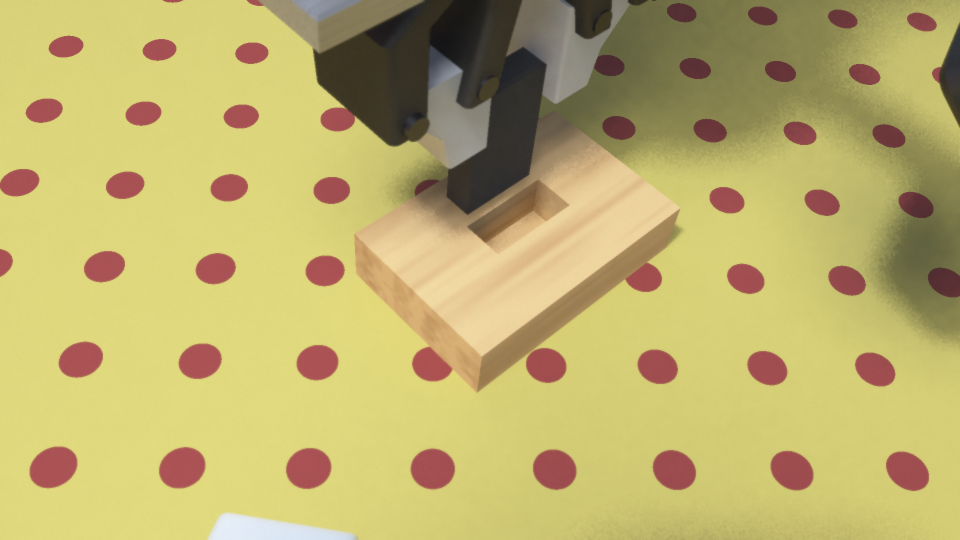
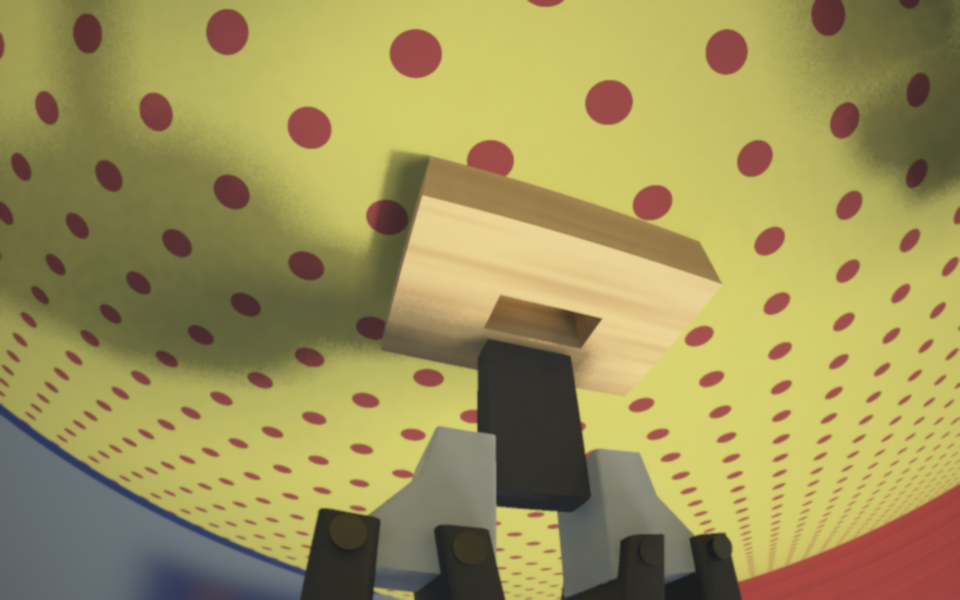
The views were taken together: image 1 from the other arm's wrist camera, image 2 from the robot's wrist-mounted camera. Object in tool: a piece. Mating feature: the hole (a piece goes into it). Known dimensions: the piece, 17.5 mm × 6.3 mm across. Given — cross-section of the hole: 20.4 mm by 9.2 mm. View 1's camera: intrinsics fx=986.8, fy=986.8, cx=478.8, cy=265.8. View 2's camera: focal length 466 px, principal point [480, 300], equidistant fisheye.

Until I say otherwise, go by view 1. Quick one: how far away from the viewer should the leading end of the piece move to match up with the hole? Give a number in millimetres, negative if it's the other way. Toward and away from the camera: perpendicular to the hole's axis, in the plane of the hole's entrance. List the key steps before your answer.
View 1: tip at [488, 188], hole at [519, 215]
View 2: tip at [524, 354], hole at [543, 323]
Let g be the gap along the axis, d the offset away from view 1's camera, and s the offset to the right in view 1
s ≈ -7.0 mm
In view 1 it looks 4.7 mm out along the axis: 0.66 g + 0.76 d + 0.02 s = 4.7
In view 2 it looks -4.6 mm across the axis (right is positive): -0.98 d - 0.21 s = -4.6
Solving: g = 0.2 mm, d = 6.2 mm
Answer: -6.2

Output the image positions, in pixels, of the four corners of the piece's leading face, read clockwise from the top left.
[451, 199], [507, 163], [523, 176], [467, 213]

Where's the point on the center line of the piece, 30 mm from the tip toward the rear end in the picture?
[500, 78]

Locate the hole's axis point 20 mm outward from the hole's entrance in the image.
[529, 146]

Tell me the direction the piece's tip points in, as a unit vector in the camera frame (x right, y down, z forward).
[-0.07, 0.61, 0.79]

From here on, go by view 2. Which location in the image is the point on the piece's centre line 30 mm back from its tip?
[534, 496]

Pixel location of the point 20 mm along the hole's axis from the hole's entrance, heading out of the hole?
[554, 415]

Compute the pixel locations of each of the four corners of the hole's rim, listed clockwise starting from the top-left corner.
[500, 293], [602, 318], [580, 348], [483, 328]

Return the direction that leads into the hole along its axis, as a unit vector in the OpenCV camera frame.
[0.00, -0.70, 0.72]

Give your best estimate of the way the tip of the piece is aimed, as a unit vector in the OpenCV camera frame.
[0.00, -0.70, 0.72]

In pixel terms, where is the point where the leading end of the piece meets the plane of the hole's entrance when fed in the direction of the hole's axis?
[524, 353]

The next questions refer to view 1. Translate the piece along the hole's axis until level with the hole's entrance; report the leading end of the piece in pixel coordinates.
[488, 188]

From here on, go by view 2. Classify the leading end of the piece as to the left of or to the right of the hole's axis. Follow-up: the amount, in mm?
Left, 4.3 mm

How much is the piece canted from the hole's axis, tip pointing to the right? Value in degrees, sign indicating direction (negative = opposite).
0
